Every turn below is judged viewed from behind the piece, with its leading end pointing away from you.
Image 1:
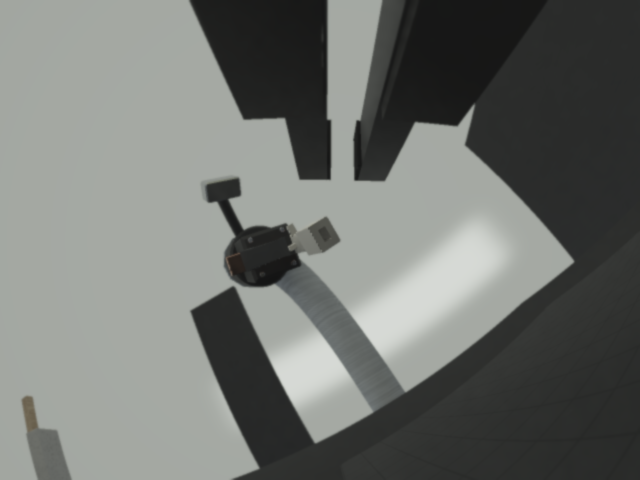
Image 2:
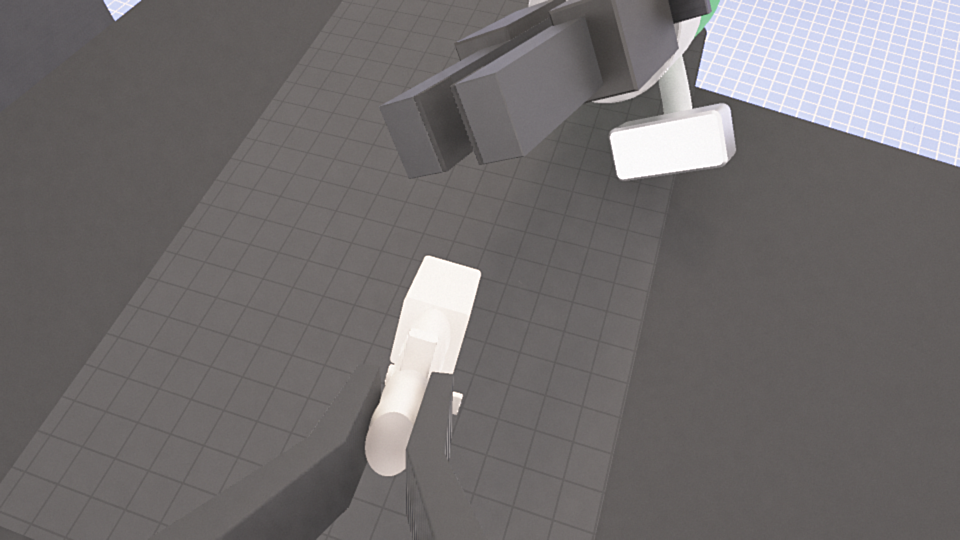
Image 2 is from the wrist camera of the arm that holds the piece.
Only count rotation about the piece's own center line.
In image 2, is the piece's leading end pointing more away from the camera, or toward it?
Away

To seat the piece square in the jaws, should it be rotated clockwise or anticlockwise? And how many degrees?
Anticlockwise, 12°

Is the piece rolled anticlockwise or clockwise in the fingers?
Clockwise
